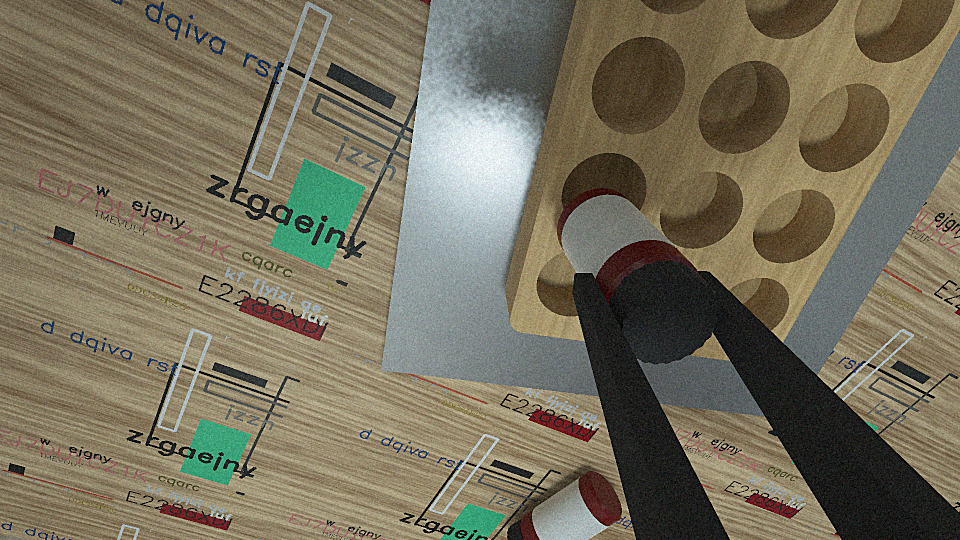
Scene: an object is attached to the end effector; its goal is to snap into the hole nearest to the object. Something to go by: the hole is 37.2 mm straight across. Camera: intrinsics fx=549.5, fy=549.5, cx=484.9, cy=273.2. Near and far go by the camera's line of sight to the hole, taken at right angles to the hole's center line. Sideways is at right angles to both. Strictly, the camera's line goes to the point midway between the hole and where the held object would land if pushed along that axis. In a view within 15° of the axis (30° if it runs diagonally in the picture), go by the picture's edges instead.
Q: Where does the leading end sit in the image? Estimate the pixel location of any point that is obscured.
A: (594, 224)
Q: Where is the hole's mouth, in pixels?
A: (604, 194)
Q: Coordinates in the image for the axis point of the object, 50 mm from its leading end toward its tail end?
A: (639, 282)
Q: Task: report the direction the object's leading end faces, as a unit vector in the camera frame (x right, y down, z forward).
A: [-0.15, -0.49, 0.86]
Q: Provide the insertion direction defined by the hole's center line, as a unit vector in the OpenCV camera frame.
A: [-0.05, -0.49, 0.87]
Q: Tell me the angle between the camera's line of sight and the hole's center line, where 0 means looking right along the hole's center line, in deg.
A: 26 degrees
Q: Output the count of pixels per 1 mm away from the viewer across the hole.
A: 2.1
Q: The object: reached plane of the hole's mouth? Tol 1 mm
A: no
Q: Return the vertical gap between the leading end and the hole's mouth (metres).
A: 0.006 m
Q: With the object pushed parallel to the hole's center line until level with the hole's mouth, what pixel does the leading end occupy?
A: (591, 218)
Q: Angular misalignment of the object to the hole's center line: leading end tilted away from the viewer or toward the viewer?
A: toward
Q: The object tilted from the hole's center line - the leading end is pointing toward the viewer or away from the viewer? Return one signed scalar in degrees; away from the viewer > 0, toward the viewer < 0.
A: -3
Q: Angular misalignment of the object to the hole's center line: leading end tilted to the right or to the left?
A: left
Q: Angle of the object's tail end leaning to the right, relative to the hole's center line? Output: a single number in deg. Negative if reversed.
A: +5
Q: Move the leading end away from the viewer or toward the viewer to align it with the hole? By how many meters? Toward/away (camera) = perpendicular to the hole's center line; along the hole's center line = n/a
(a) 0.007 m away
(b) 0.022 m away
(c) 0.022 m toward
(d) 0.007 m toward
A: d
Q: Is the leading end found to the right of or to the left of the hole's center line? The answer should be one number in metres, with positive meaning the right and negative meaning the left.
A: -0.010
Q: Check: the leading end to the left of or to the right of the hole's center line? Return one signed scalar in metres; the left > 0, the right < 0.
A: +0.010
